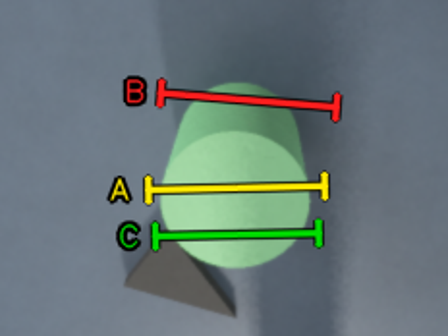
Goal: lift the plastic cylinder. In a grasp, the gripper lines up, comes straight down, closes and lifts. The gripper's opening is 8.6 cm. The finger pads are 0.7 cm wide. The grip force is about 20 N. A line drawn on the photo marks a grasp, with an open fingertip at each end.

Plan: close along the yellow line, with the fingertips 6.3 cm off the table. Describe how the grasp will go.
It's held firmly, and lifts cleanly.
